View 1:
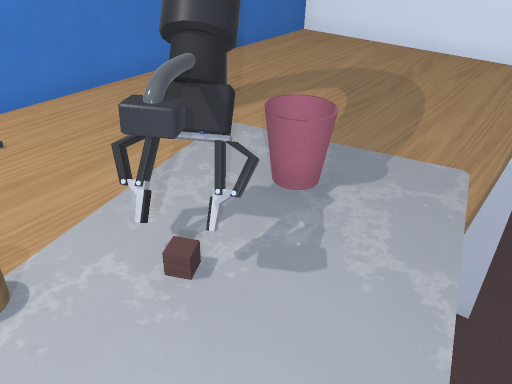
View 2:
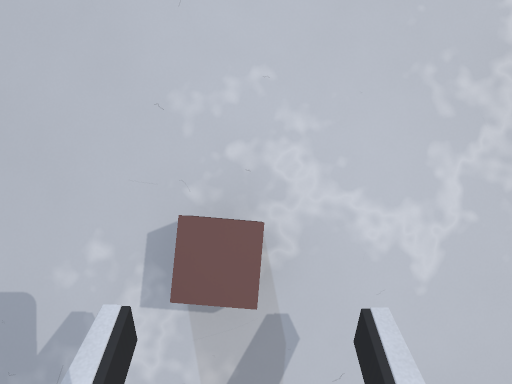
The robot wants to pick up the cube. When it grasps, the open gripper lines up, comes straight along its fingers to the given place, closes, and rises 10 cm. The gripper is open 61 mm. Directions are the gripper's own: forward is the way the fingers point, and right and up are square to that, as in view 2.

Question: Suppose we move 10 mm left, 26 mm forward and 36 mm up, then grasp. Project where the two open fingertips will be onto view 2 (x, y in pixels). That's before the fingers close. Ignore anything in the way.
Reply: [104, 159] and [320, 163]

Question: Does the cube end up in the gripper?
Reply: No.
